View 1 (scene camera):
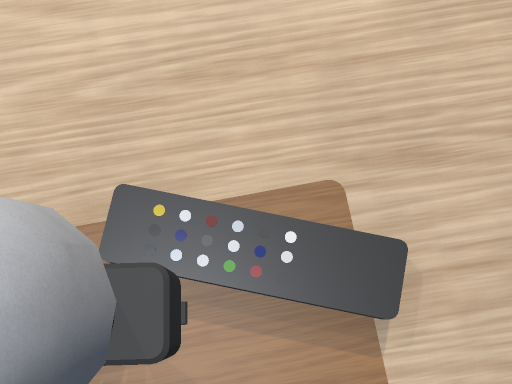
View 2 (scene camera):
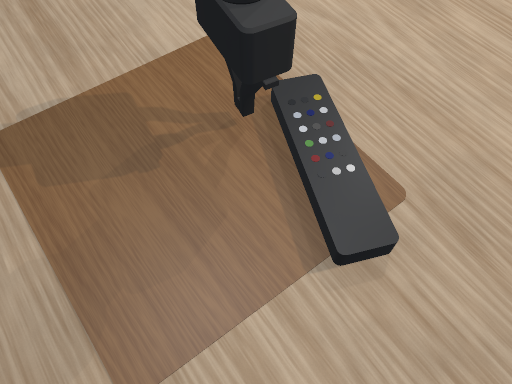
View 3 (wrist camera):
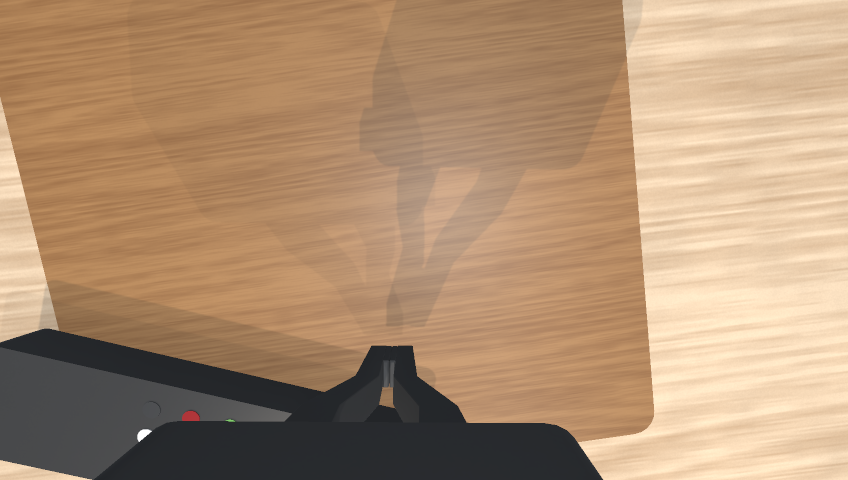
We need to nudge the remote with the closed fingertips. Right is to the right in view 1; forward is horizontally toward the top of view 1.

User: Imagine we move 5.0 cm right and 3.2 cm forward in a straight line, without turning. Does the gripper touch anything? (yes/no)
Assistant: yes
